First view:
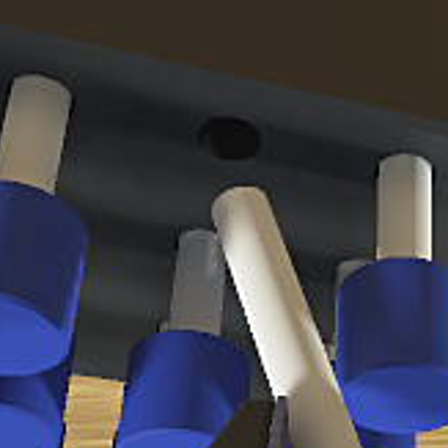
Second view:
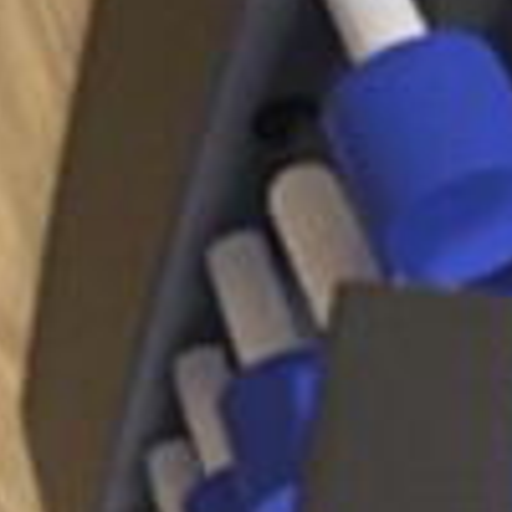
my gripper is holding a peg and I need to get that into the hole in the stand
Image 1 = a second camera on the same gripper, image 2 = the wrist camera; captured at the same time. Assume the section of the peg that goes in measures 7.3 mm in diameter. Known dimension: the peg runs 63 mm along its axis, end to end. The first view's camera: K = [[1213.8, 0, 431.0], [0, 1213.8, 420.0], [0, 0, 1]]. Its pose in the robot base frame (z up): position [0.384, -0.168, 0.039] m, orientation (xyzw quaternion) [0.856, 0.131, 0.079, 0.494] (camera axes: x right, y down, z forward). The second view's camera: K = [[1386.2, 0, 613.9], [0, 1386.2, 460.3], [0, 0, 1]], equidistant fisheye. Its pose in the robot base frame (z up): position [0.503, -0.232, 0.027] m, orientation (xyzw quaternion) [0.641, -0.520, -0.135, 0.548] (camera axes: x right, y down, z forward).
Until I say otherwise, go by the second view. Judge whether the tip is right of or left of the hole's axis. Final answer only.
left

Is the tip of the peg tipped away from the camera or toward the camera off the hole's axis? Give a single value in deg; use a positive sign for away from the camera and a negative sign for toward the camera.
19

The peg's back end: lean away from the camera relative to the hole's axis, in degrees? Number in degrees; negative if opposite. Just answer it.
-19

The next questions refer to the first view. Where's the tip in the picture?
(239, 207)

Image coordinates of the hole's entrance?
(229, 139)

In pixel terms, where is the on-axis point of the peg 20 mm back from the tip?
(283, 328)

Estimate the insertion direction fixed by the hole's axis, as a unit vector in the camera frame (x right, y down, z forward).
[-0.01, -0.87, 0.50]

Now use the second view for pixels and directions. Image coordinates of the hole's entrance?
(285, 119)

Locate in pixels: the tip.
(303, 195)

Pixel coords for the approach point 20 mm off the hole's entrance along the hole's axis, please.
(337, 255)

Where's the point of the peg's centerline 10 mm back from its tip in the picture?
(327, 245)

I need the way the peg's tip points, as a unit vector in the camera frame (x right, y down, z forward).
[-0.41, -0.65, 0.64]

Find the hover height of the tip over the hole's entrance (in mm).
12.9

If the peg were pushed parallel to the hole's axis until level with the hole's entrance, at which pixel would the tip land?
(271, 109)

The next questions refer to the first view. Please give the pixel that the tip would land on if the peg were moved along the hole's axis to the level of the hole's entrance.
(246, 131)

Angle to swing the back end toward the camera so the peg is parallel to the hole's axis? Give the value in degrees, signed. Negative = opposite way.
-5

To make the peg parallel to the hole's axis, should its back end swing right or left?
left

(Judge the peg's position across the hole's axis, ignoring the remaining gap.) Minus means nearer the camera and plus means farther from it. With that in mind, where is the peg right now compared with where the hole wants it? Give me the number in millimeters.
-2.0 mm
